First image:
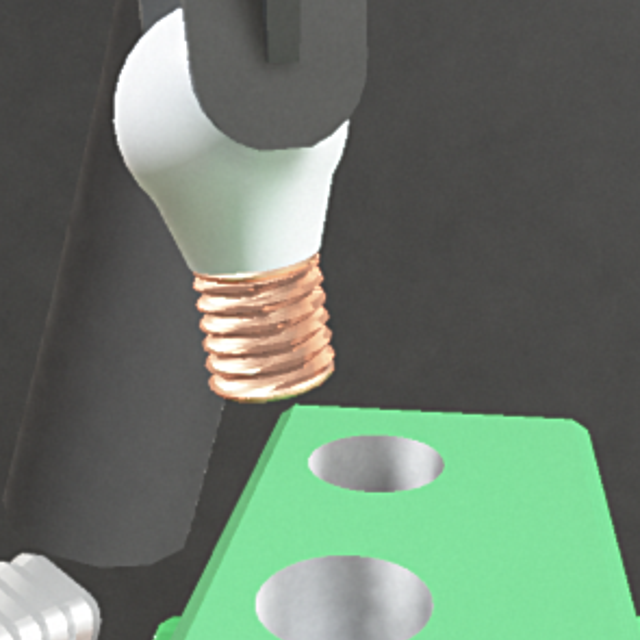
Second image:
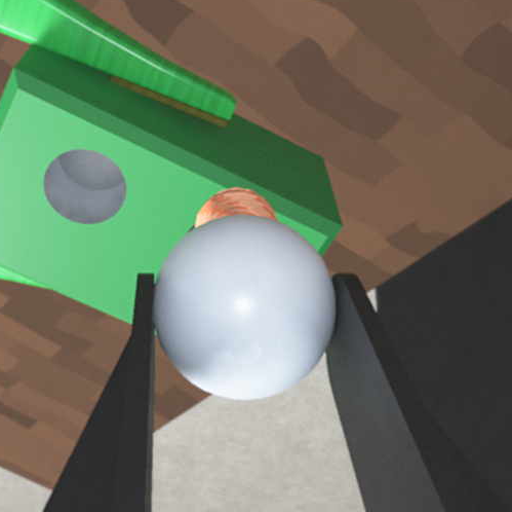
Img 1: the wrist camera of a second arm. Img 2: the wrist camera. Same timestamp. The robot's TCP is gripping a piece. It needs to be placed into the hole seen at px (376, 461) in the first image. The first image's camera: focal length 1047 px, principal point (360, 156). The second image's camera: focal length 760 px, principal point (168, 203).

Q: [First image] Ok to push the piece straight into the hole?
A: No. Tilt the piece's back end 8° right and 2° farther from the camera, pivoting on its leading end. Shift the piece 11.5 mm right and 1.6 mm farther from the camera. Then push it straight in.
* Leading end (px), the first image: (273, 377)
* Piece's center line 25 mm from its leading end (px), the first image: (239, 154)
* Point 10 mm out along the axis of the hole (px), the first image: (377, 376)
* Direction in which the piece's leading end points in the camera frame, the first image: [0.13, 0.98, 0.18]
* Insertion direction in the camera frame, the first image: [-0.01, 0.99, 0.14]
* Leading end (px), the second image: (236, 225)
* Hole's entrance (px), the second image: (222, 251)
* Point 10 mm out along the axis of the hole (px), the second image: (222, 280)
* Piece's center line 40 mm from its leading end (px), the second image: (246, 346)
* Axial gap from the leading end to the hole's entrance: 10.4 mm
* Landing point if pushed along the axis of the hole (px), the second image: (235, 197)
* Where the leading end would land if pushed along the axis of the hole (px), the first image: (273, 468)
